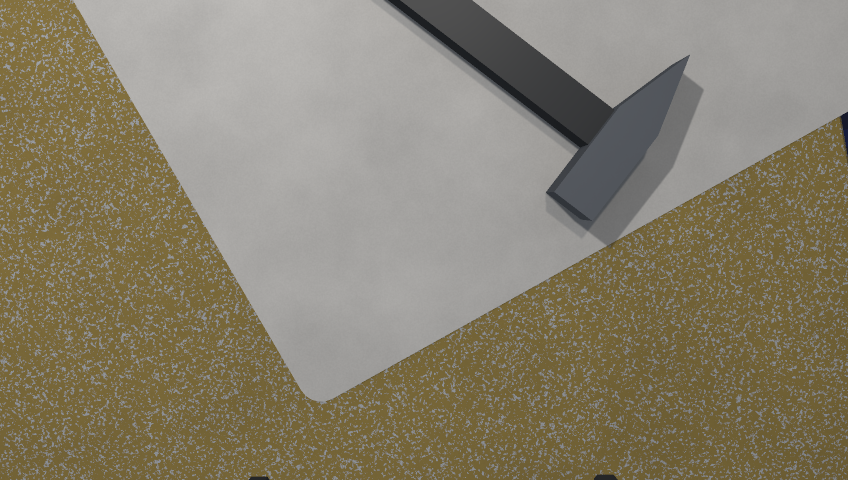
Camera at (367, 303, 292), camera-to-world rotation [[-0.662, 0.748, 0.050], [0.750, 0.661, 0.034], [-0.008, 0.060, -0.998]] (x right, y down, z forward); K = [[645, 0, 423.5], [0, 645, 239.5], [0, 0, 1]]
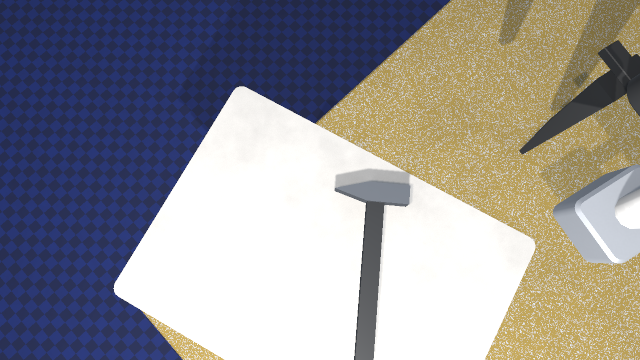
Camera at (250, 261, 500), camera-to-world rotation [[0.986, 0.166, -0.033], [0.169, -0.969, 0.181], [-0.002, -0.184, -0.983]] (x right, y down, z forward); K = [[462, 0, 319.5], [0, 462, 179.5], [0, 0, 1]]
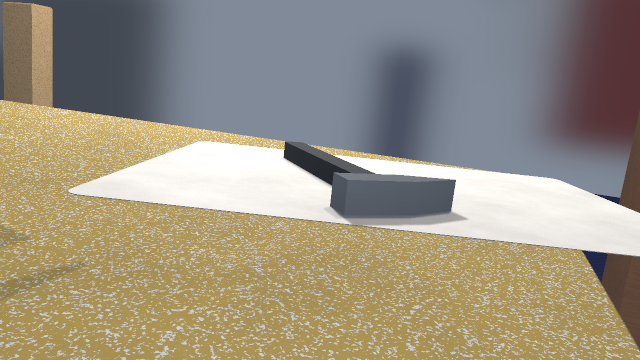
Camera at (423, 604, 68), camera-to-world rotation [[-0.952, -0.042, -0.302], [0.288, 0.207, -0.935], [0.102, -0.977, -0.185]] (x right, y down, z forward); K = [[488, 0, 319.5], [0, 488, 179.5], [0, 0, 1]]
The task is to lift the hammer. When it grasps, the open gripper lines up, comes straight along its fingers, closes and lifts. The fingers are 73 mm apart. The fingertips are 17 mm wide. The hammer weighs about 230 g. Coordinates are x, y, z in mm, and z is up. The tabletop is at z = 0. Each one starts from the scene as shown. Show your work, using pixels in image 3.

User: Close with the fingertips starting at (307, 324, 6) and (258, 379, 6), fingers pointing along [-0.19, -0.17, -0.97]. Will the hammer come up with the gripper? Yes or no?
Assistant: Open fingertips: (357, 191) and (474, 216)
Their height above the table: 6 mm
Way in: a finger hits the hammer at (360, 177).
Answer: No

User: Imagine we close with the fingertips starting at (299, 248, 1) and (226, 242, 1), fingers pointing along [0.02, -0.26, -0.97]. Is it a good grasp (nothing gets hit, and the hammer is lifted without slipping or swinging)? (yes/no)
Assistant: Open fingertips: (331, 175) and (411, 178)
Their height above the table: 1 mm
Way in: a finger hits the hammer at (336, 161).
Answer: no

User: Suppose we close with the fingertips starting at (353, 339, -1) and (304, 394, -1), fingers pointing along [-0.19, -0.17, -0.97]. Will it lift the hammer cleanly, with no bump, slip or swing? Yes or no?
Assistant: Open fingertips: (291, 207) and (410, 238)
Their height above the table: -1 mm
Way in: a finger hits the table at (280, 206).
Answer: No
